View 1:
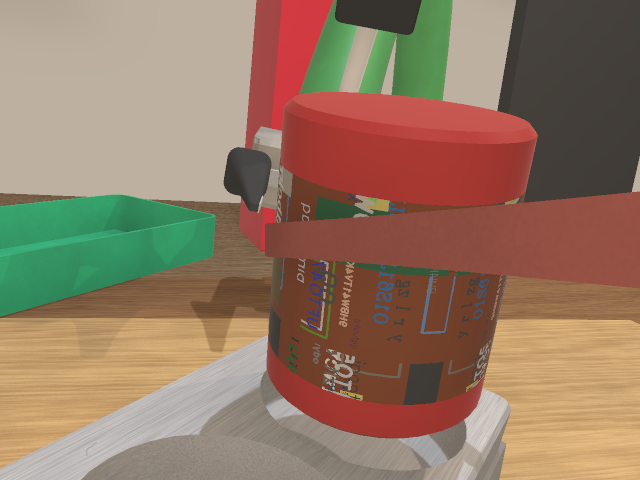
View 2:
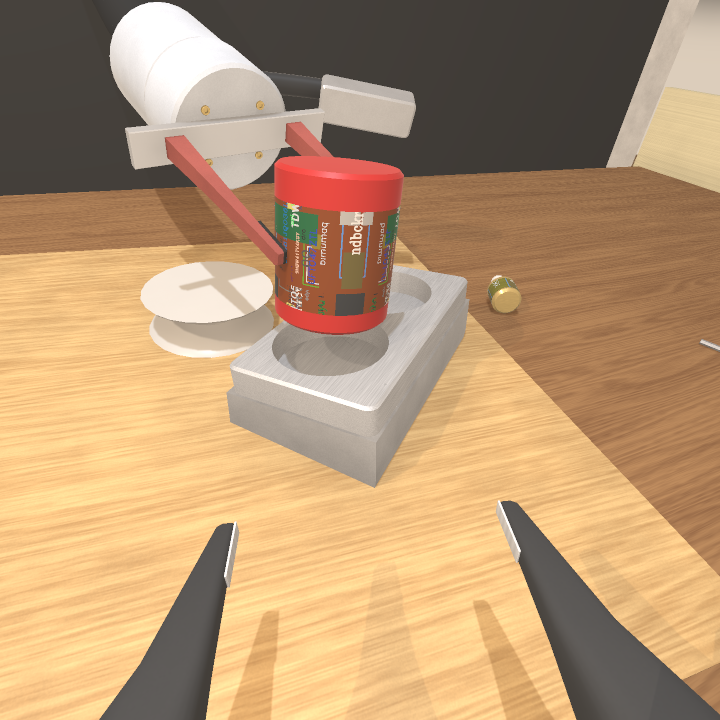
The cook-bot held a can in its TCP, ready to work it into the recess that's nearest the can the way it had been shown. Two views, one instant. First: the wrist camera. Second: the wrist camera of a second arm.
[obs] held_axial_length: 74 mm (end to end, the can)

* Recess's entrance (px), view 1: (363, 400)
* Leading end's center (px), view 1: (371, 372)
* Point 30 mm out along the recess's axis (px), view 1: (385, 310)
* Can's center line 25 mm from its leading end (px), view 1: (383, 293)
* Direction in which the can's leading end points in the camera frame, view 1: [-0.09, 0.93, 0.35]
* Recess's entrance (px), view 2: (330, 341)
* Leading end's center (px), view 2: (331, 311)
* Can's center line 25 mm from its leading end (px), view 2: (334, 267)
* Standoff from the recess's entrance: 14.1 mm
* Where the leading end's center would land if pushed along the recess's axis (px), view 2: (332, 333)
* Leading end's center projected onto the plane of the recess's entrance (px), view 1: (361, 415)

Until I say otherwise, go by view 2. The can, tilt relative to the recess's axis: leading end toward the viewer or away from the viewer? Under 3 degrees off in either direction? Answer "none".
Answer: Toward

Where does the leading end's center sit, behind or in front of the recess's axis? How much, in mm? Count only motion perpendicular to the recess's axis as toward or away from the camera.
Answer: Behind, 8.4 mm

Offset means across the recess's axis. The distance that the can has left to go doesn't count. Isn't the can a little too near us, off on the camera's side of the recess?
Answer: No

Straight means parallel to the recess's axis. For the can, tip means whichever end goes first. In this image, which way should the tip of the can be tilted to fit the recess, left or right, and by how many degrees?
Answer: Right, 6 degrees

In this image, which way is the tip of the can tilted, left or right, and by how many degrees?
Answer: Left, 6 degrees

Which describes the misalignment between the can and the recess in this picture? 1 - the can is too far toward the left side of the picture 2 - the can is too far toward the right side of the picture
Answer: 2

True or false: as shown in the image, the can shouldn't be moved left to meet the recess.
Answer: False

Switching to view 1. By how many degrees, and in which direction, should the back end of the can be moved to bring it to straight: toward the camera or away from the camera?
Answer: 6°, away from the camera

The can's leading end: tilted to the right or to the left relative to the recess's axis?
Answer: Right

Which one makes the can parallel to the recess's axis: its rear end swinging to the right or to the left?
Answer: Right
